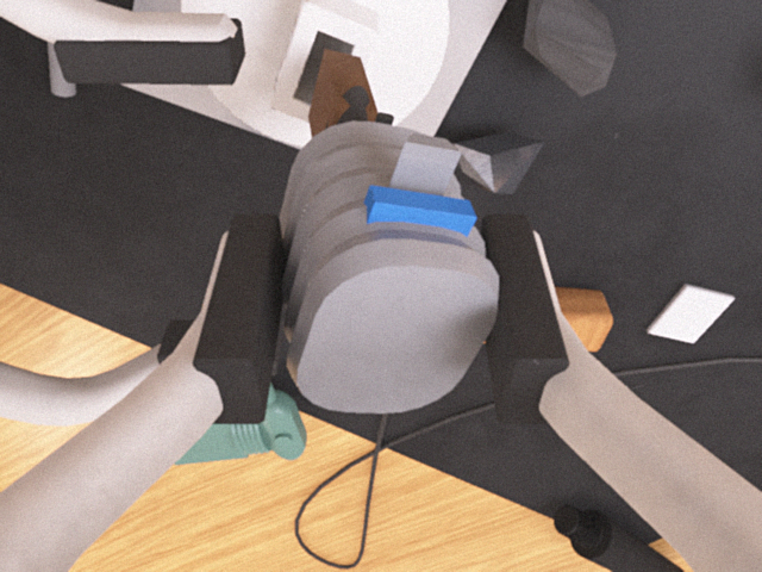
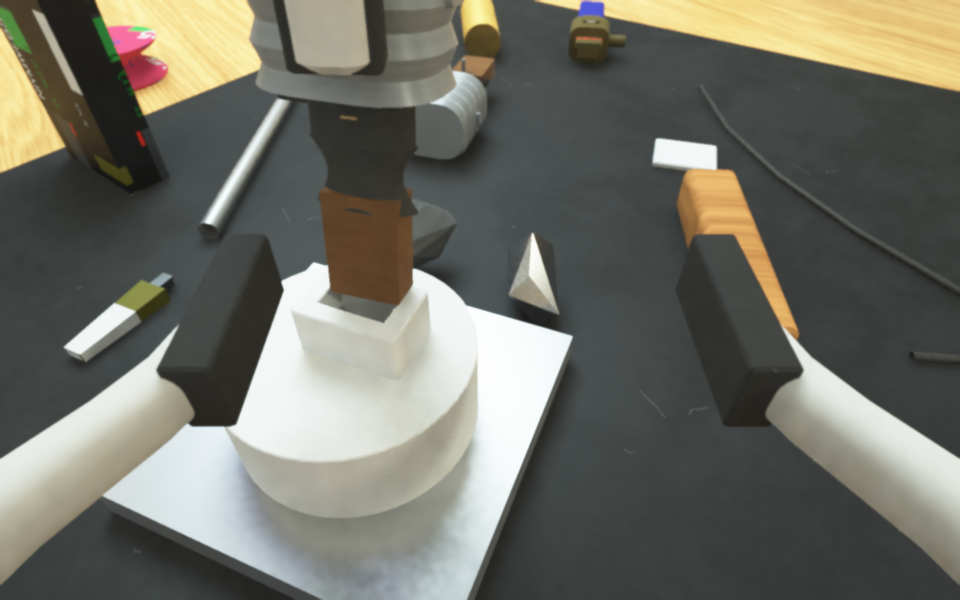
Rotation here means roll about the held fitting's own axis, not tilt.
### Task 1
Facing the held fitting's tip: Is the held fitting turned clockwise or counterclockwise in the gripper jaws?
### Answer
Counterclockwise
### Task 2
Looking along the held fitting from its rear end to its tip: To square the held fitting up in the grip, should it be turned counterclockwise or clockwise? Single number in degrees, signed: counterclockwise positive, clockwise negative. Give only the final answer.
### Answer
17
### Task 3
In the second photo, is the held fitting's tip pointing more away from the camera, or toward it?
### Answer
Away
